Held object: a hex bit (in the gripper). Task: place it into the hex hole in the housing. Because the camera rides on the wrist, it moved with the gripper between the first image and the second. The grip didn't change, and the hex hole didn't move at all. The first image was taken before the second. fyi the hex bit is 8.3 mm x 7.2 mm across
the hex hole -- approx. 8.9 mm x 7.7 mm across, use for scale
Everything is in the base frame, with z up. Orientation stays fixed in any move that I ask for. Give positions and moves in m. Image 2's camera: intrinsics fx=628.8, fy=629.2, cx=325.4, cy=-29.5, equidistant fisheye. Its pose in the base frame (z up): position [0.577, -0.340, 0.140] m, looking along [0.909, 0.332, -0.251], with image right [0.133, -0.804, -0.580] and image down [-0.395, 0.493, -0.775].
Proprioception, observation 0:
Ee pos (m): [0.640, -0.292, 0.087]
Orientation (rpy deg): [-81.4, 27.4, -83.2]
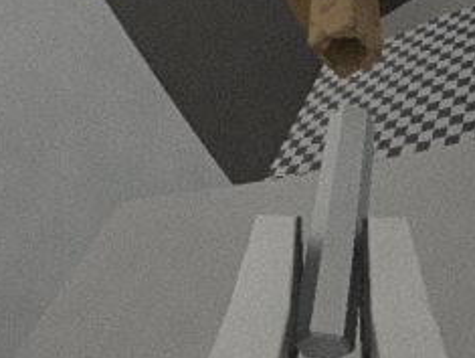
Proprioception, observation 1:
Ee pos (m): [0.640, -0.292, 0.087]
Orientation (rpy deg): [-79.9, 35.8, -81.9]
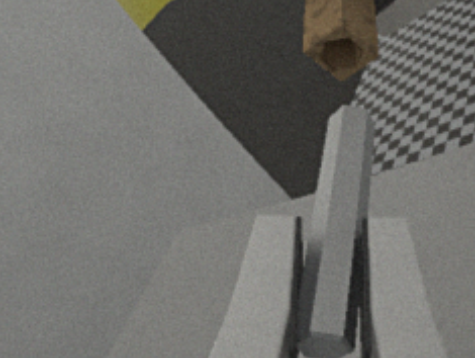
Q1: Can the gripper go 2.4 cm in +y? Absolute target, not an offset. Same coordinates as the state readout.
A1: [0.640, -0.268, 0.087]
